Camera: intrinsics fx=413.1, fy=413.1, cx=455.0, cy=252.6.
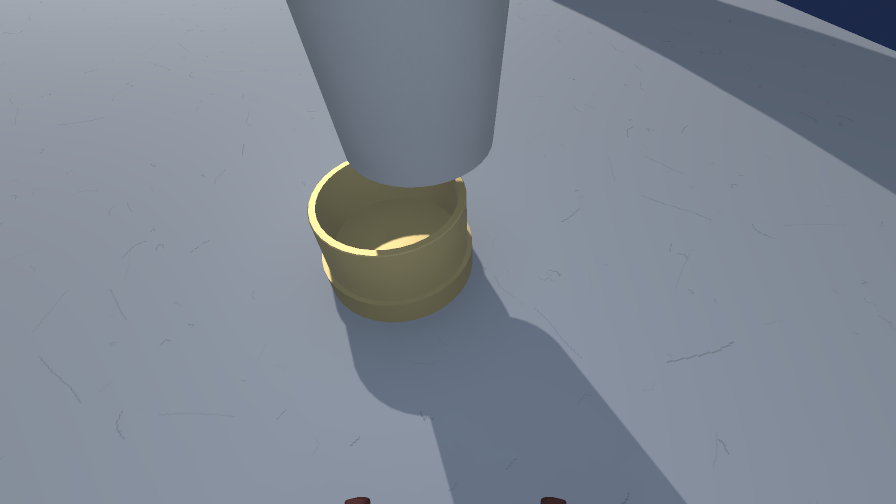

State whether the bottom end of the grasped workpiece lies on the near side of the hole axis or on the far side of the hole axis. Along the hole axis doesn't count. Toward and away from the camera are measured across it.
far side

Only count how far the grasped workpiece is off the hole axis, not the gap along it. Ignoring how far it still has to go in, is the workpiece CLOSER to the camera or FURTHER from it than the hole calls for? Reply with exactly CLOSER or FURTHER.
FURTHER
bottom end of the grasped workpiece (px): (418, 138)
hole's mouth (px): (387, 195)
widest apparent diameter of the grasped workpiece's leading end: 148 px
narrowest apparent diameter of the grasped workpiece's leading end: 86 px
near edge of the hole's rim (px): (393, 248)
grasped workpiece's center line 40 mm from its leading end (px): (403, 14)
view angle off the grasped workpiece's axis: 56.1°
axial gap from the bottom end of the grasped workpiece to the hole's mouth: 22.6 mm
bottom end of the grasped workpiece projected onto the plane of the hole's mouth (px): (424, 188)
